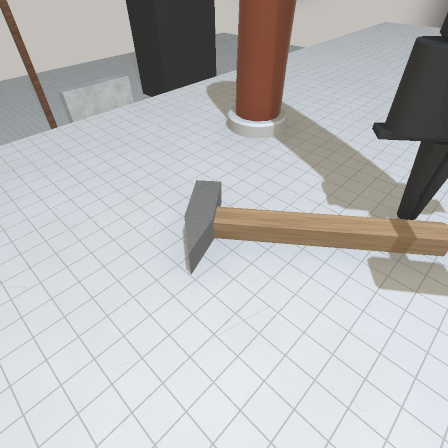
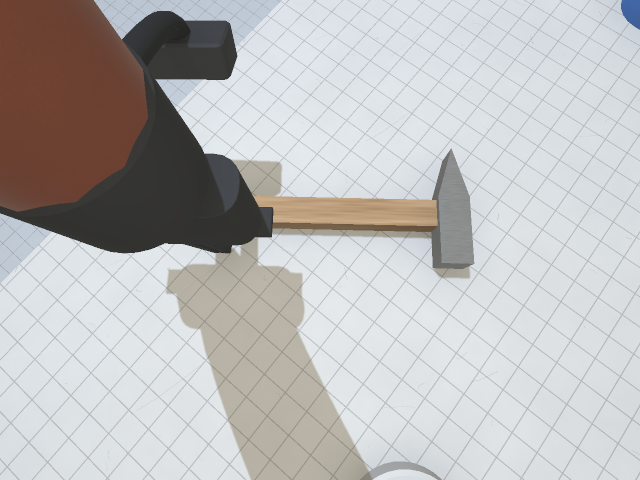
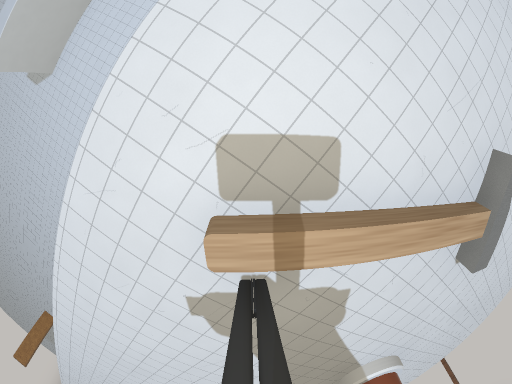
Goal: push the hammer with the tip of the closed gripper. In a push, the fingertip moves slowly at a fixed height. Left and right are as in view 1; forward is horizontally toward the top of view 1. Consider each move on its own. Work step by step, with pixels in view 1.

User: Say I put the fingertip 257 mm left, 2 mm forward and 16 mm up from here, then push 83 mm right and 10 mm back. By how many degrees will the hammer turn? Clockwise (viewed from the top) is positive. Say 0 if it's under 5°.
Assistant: Center of mass: (216, 217)
Path: (140, 205) to (228, 211)
Looking along the push, its line passes 1 mm left of the center of mass.
That leaves almost no lever to turn it.
Answer: 0

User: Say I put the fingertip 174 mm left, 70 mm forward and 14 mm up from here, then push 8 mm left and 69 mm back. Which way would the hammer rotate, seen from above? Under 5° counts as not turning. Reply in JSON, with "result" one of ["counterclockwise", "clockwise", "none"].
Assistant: Center of mass: (216, 217)
Path: (227, 167) to (218, 206)
Looking along the push, its line passes 1 mm left of the center of mass.
That leaves almost no lever to turn it.
Answer: {"result": "none"}

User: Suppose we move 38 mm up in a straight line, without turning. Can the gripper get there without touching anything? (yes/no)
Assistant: Path of the gripper's tip: (405, 217) to (422, 185)
Height above the table: 5 mm to 43 mm
Nothing is in the way.
Answer: yes

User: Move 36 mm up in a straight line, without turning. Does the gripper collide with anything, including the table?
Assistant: Path of the gripper's tip: (405, 217) to (421, 186)
Height above the table: 5 mm to 41 mm
Nothing is in the way.
Answer: No

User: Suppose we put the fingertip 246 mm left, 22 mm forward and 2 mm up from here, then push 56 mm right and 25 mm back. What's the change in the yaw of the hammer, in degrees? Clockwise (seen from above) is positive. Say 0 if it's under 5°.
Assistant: Center of mass: (216, 217)
Path: (157, 203) to (211, 219)
Looking along the push, its line passes 1 mm left of the center of mass.
That leaves almost no lever to turn it.
Answer: 0
